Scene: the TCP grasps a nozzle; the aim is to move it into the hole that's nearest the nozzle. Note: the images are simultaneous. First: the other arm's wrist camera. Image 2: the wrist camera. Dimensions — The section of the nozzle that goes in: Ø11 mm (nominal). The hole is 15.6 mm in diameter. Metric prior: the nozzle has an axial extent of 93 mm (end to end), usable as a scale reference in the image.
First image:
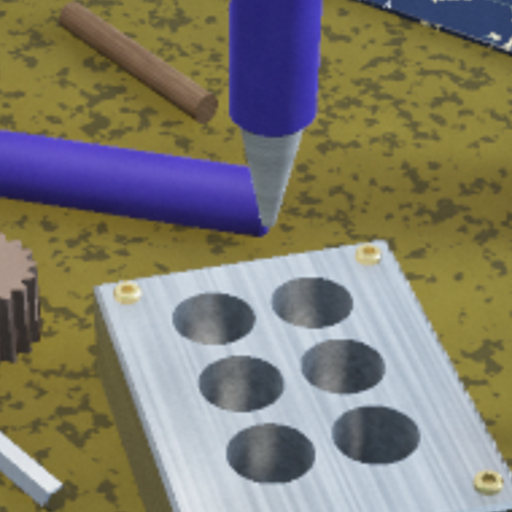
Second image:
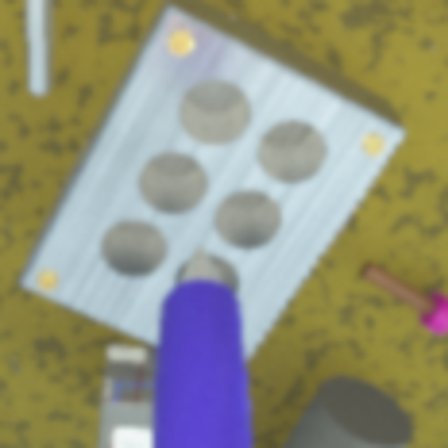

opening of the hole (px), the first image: [241, 383]
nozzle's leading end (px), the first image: [268, 223]
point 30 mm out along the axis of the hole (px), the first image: [244, 244]
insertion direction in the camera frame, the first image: [-0.01, 0.65, 0.76]
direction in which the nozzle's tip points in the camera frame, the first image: [-0.01, 0.65, 0.76]
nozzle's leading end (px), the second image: [200, 251]
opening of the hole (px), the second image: [173, 183]
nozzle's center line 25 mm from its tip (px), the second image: [200, 325]
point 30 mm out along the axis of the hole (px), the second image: [168, 250]
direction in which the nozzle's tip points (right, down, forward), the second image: [0.00, -0.45, 0.89]
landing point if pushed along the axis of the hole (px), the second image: [200, 181]
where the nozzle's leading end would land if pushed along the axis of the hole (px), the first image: [263, 367]
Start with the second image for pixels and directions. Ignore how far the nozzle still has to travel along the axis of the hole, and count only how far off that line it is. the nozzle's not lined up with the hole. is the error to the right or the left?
to the right
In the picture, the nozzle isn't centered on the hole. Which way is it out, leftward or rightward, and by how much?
Rightward, 6 mm
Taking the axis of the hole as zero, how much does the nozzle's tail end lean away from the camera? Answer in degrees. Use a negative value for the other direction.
0
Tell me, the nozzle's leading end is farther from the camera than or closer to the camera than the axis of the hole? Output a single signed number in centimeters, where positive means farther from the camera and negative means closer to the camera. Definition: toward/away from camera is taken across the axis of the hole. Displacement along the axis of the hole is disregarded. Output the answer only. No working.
-0.1
